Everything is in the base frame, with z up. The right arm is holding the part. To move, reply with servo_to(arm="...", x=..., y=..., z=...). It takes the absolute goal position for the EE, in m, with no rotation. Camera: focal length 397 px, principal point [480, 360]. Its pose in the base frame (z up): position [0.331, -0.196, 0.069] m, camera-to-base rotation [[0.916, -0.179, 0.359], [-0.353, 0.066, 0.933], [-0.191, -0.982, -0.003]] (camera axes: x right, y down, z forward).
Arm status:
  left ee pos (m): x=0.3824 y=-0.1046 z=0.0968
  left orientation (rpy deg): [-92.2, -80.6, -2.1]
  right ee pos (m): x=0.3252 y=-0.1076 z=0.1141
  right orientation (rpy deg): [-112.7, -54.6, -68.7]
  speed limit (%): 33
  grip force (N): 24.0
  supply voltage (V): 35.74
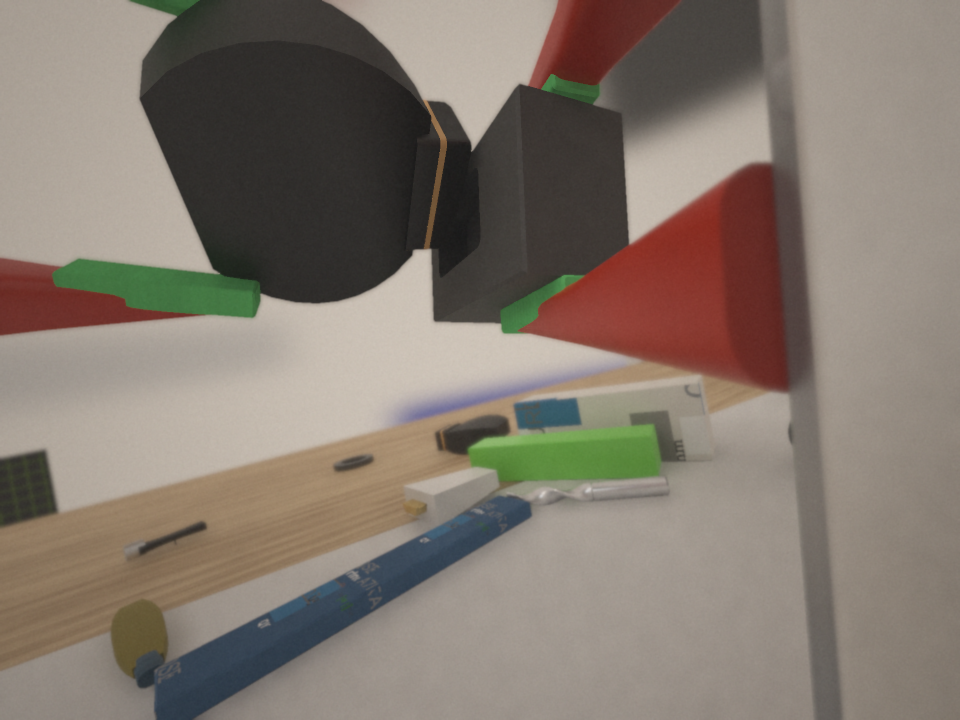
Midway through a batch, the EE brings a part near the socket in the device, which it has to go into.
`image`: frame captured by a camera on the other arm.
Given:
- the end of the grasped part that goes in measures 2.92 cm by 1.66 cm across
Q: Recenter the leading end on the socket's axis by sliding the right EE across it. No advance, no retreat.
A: servo_to(arm="right", x=0.3234, y=-0.1046, z=0.1036)
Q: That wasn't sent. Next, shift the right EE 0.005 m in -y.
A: servo_to(arm="right", x=0.3252, y=-0.1126, z=0.1141)
